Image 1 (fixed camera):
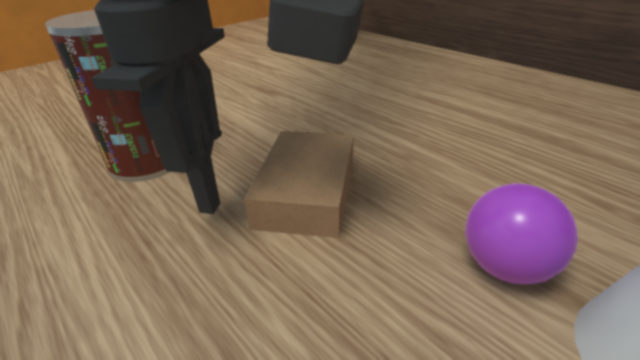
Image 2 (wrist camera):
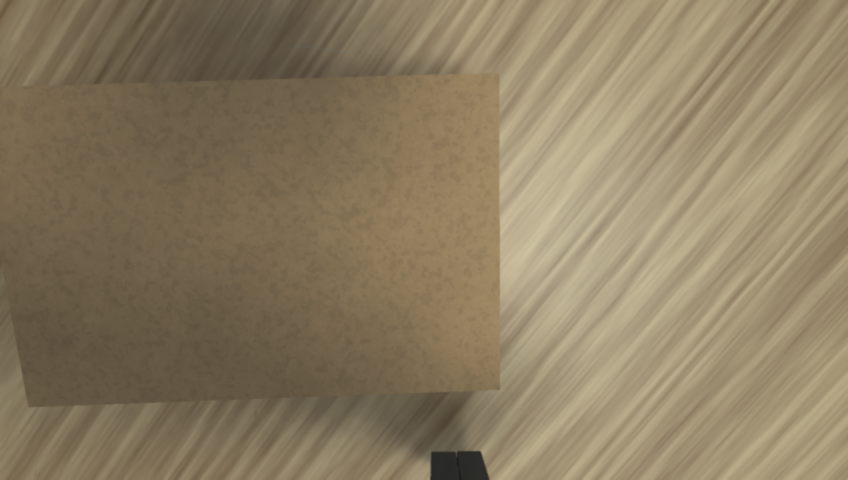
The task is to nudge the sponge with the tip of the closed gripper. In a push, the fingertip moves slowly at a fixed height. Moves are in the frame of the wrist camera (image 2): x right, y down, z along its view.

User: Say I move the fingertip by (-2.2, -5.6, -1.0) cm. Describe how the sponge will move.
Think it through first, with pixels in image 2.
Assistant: The push goes from (455, 470) to (365, 250).
In image 2, it goes mostly up.
The center of mass is at (272, 237). Projected to the push's height, it's at (277, 234).
The push's line passes right of the center of mass.
Pushing up, right of the center of mass, turns it counterclockwise.
Answer: It slides, and turns counterclockwise by about 15° (seen from above).
